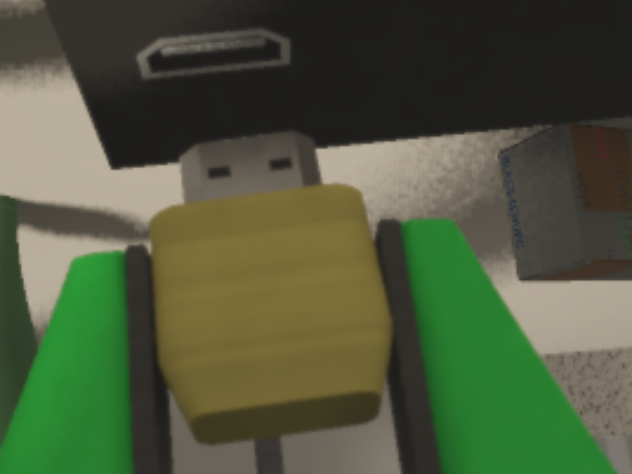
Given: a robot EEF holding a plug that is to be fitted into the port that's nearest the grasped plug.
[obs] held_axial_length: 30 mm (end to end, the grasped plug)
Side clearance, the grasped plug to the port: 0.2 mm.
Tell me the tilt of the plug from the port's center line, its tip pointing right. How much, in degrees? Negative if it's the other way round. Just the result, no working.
-2
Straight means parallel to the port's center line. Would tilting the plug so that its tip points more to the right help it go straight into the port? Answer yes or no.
yes
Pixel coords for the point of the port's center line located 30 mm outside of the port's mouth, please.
(236, 315)
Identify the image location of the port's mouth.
(213, 52)
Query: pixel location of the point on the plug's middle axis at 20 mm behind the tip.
(271, 317)
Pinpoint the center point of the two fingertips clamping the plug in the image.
(264, 253)
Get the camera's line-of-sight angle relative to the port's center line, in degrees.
55
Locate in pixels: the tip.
(246, 149)
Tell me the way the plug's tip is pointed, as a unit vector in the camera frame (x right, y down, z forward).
[-0.12, -0.82, 0.55]
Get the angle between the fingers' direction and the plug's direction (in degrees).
10
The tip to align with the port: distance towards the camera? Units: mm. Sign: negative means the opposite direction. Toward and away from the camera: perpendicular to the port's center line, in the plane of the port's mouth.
1
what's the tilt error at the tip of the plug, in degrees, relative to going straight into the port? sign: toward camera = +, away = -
-10°
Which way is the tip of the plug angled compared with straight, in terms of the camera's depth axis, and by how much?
Away from the camera, 10°
